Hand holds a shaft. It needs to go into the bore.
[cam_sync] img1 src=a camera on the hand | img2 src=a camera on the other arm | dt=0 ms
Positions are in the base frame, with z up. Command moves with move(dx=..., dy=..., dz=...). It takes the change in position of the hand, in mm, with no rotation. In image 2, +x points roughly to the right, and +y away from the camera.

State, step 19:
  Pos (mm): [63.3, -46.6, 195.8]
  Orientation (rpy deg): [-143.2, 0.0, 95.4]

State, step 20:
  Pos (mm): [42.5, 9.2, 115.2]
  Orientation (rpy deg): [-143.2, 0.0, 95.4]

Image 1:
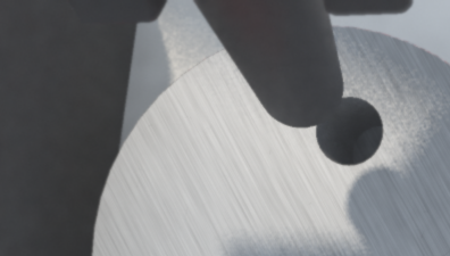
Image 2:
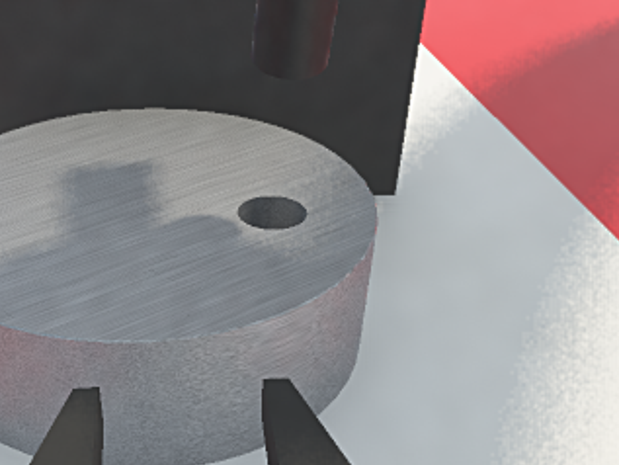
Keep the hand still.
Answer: move(dx=0.0, dy=0.0, dz=0.0)
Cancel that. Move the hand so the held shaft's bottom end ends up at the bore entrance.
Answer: move(dx=-1.5, dy=0.0, dz=-33.0)
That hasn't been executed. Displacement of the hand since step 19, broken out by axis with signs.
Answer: [-20.8, 55.8, -80.6]
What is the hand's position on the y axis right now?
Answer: 9.2
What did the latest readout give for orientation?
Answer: [-143.2, 0.0, 95.4]
